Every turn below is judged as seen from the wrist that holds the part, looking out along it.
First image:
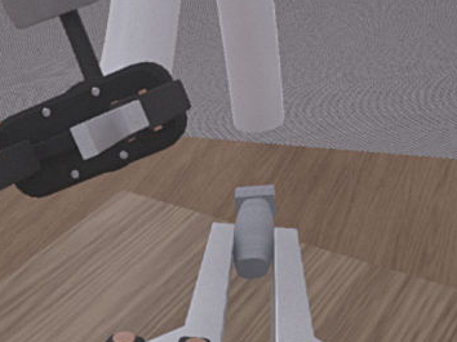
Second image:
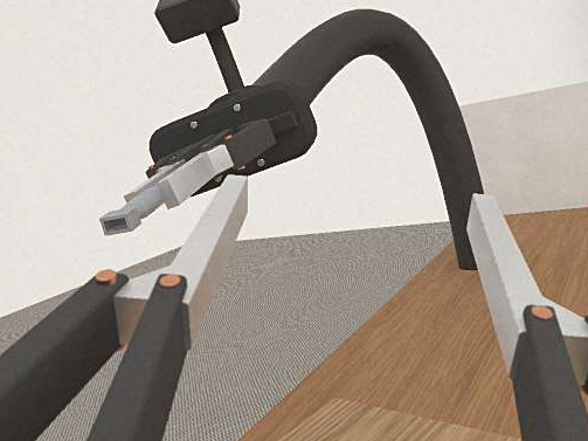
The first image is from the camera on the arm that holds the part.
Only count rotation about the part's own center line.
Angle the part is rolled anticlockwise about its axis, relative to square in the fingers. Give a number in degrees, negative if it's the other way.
9.4
